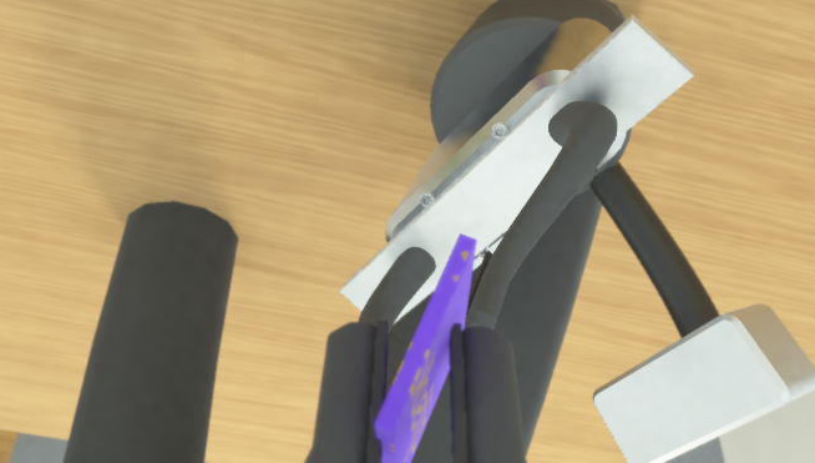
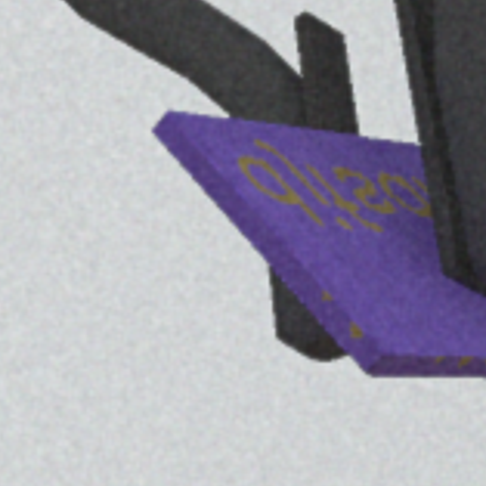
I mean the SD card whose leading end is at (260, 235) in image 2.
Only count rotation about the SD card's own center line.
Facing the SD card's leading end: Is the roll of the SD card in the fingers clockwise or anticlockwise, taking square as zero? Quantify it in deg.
anticlockwise, 22 deg
